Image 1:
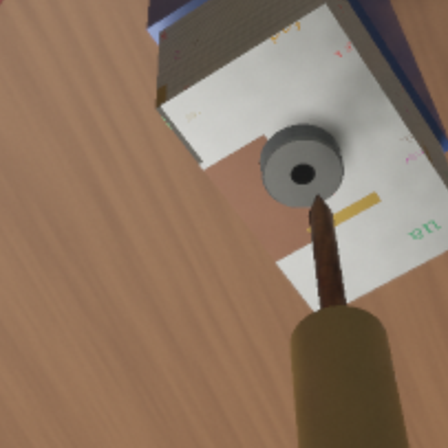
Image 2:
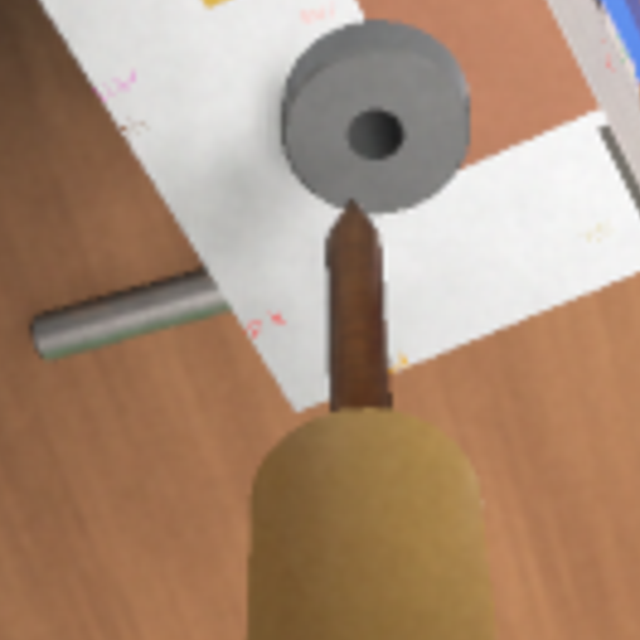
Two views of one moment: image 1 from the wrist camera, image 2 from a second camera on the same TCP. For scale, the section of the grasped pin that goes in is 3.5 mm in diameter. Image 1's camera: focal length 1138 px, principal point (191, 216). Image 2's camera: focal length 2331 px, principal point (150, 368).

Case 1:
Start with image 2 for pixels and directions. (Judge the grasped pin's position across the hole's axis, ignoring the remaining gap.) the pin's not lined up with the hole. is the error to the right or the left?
to the left
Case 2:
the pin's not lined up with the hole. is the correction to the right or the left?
to the right
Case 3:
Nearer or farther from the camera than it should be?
farther
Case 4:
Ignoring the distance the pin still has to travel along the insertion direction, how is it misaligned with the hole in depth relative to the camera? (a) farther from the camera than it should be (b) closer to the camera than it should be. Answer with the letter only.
a
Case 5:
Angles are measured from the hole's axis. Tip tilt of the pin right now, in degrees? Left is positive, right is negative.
+1.5°
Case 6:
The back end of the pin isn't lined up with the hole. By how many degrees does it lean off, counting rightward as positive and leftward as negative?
+1.5°
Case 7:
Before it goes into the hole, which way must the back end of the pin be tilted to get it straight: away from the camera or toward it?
The back end must be tilted 1.5° away from the camera.
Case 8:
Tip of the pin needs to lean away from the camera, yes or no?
No
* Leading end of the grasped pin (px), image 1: (317, 195)
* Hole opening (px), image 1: (303, 174)
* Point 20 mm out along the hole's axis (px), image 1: (315, 244)
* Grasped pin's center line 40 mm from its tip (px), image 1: (343, 375)
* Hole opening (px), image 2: (375, 135)
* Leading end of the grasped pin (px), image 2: (351, 202)
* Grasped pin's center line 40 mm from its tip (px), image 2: (367, 571)
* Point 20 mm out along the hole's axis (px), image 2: (376, 288)
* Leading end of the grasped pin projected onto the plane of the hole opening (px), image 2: (352, 145)
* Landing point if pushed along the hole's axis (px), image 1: (312, 168)
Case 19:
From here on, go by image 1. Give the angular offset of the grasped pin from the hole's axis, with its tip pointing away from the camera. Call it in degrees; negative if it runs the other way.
-1.4
